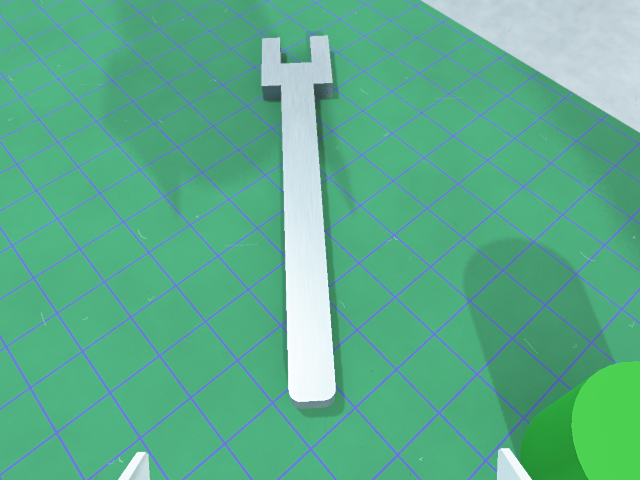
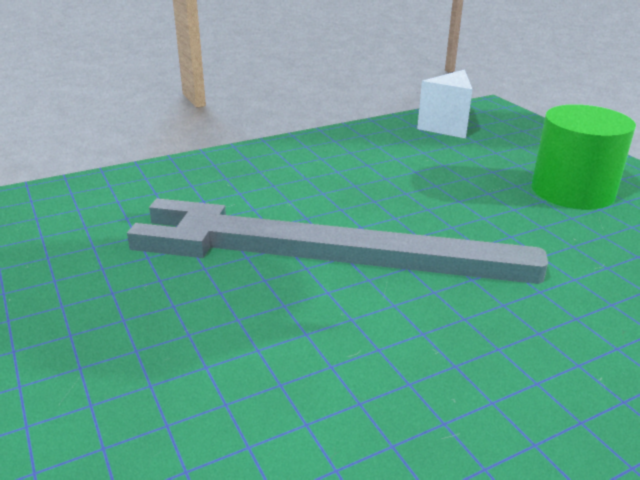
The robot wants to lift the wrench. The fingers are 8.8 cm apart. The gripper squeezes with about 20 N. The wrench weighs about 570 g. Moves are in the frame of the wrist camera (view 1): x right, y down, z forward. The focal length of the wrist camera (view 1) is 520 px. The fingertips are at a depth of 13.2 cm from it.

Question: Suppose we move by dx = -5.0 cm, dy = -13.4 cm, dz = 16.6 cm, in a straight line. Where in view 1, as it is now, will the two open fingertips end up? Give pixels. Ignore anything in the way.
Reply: (157, 111) and (310, 109)

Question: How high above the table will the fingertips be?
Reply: 3.0 cm

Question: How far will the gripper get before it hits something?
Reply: All the way

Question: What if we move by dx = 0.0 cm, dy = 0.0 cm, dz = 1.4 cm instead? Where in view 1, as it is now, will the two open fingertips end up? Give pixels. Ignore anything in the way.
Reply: (166, 453) and (479, 450)

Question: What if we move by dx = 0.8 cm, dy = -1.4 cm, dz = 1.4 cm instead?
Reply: (193, 404) and (506, 401)
